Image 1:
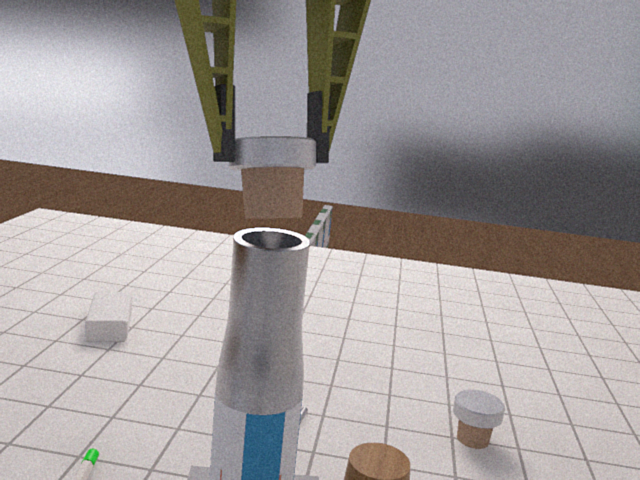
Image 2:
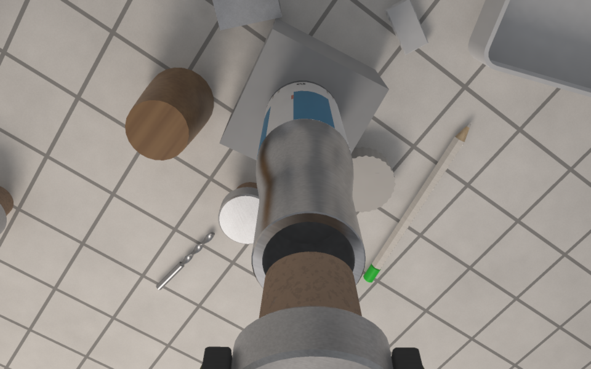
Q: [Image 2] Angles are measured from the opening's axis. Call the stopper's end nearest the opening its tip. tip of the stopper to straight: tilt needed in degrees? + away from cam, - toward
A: +14.9°
